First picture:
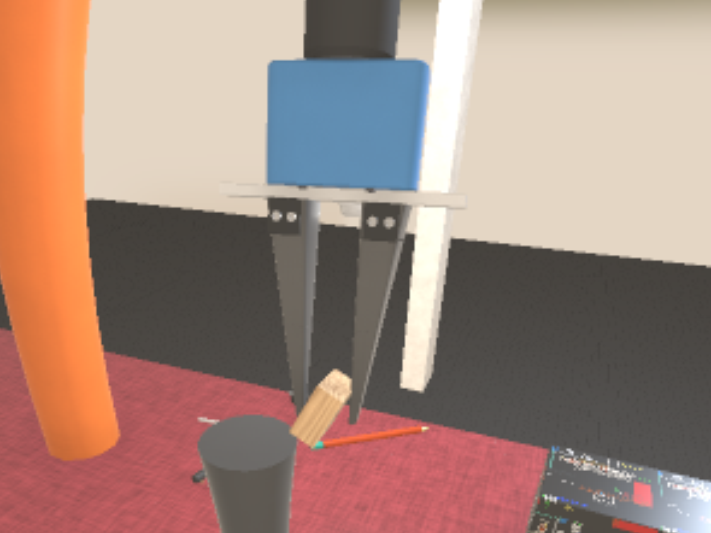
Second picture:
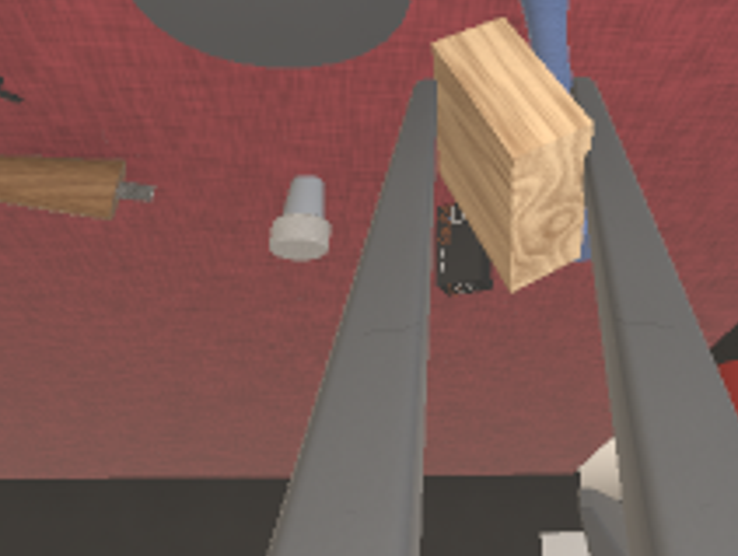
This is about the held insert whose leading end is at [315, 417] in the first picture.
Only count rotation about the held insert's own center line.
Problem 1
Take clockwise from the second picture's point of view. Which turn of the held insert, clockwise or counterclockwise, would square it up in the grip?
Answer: clockwise
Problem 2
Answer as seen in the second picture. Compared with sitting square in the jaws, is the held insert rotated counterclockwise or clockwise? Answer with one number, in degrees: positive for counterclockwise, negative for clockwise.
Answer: 27
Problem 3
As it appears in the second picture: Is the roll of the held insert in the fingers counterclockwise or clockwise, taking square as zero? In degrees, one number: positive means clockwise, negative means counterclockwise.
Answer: -27
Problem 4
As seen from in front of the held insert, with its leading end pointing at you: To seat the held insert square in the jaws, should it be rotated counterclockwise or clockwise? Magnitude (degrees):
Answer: counterclockwise, 27°
